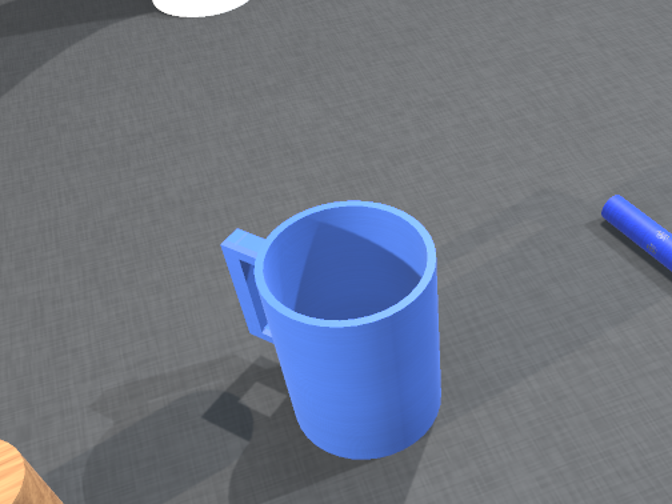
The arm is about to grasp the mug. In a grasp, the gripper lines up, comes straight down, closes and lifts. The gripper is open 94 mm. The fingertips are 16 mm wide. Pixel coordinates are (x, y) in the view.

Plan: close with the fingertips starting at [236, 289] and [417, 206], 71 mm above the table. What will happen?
It's held firmly, and lifts cleanly.
